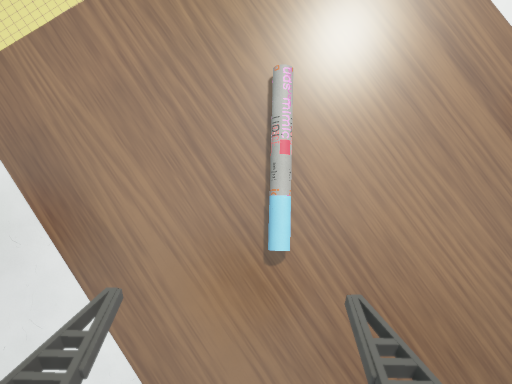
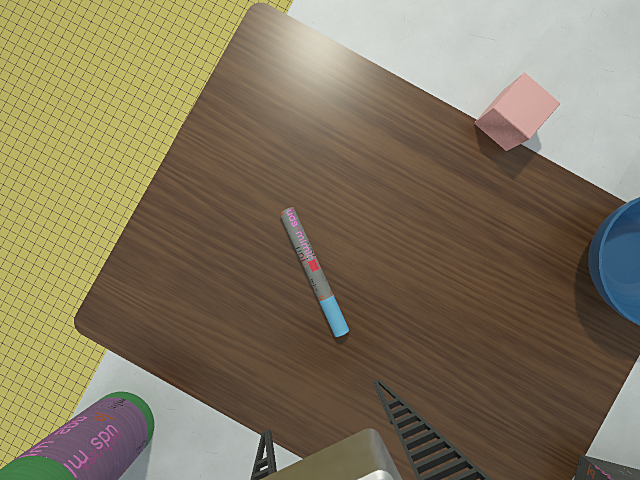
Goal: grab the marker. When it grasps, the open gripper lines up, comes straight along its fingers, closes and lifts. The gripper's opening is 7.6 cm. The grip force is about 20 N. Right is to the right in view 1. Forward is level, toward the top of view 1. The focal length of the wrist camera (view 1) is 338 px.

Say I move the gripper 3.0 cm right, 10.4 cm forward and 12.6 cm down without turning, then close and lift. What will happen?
It slips out as the fingers close.

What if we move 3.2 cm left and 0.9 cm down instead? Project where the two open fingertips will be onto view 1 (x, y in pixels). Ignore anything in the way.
[42, 288] and [250, 294]

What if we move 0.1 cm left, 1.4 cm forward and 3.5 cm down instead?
[150, 244] and [319, 250]
